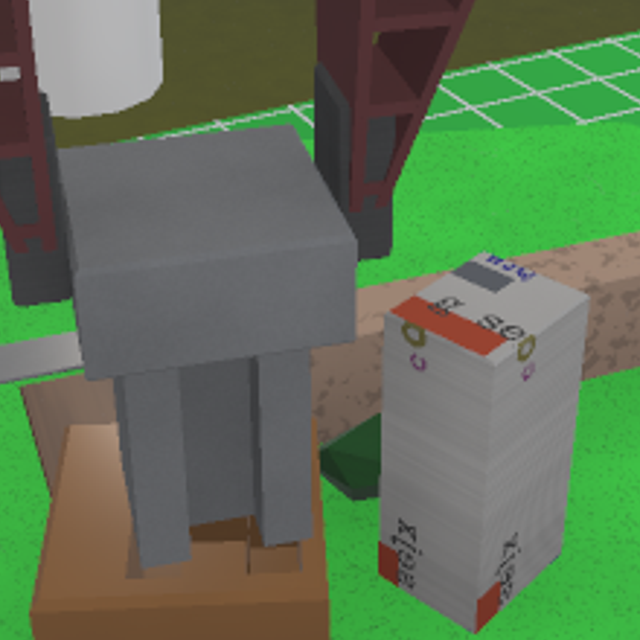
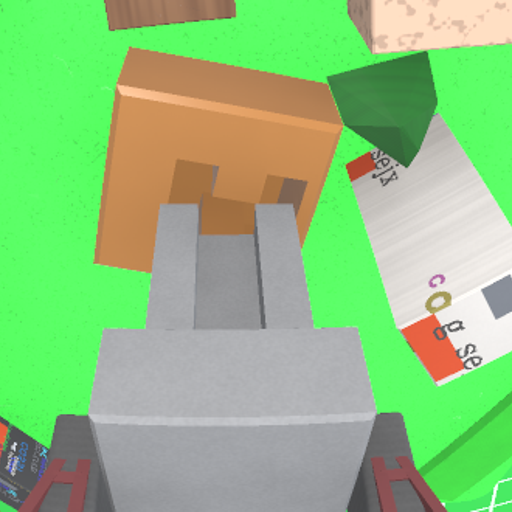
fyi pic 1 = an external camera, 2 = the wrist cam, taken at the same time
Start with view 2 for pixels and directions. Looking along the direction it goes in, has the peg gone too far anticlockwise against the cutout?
Yes

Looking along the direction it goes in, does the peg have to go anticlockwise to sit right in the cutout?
No

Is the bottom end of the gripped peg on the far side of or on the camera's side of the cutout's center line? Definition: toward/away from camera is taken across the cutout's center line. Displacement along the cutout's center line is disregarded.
far side
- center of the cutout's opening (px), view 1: (215, 515)
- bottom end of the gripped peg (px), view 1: (212, 497)
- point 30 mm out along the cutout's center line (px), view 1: (209, 400)
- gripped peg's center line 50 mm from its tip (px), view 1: (200, 288)
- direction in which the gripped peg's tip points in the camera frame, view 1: [-0.01, 0.87, 0.49]
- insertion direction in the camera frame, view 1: [-0.01, 0.87, 0.49]
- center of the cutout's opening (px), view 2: (229, 223)
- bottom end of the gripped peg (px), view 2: (226, 256)
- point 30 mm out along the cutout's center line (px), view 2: (231, 299)
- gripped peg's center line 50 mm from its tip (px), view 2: (229, 407)
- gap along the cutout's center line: 8.7 mm
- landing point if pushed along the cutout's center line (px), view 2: (225, 236)
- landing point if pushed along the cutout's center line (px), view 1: (214, 530)

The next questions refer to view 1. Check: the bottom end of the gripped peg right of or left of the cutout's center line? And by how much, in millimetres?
left, 0.4 mm
